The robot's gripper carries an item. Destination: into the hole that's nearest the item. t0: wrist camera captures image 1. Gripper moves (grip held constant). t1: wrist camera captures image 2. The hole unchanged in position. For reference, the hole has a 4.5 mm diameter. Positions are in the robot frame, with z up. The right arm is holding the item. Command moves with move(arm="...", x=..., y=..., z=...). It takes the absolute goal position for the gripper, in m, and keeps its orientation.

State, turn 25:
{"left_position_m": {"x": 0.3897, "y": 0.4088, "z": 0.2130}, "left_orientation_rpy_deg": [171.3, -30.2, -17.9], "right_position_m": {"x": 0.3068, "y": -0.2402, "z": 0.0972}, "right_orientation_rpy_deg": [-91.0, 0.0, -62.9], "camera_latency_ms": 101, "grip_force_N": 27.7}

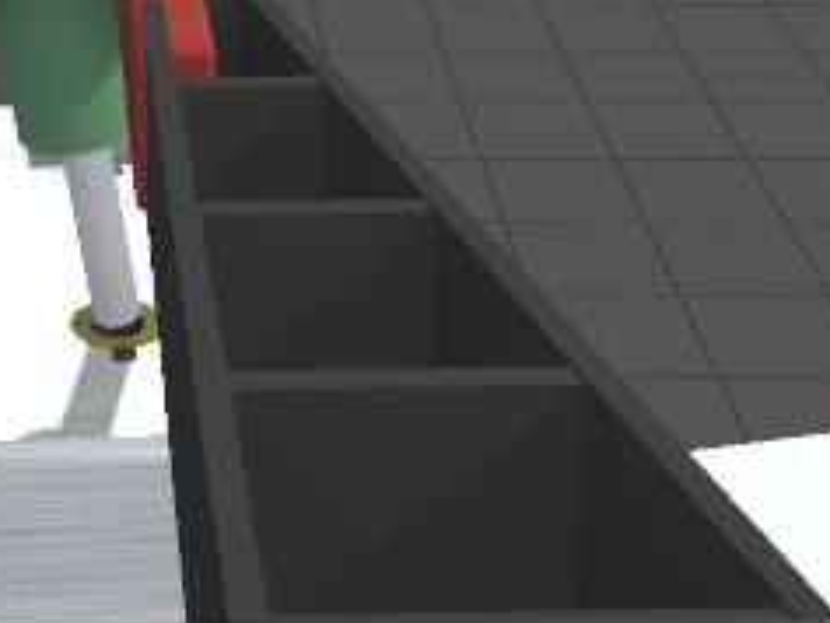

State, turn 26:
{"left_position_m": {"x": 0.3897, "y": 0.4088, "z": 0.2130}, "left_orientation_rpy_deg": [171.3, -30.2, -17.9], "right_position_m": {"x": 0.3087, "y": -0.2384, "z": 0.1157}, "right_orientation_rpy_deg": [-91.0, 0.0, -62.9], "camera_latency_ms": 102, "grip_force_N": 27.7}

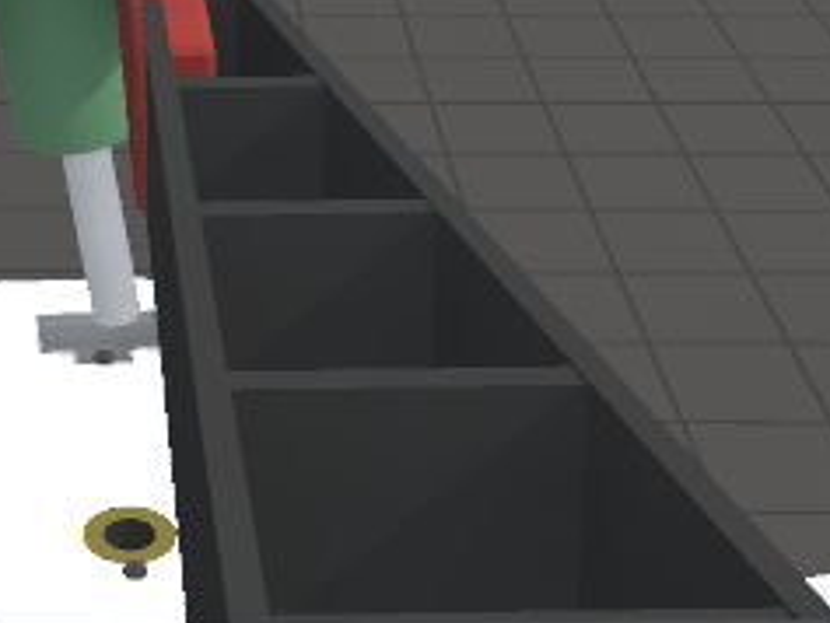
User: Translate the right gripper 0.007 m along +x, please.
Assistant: move(arm="right", x=0.3157, y=-0.2384, z=0.1157)
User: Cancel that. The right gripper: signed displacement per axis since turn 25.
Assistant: {"x": 0.0019, "y": 0.0018, "z": 0.0185}
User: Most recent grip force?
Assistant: 27.7 N
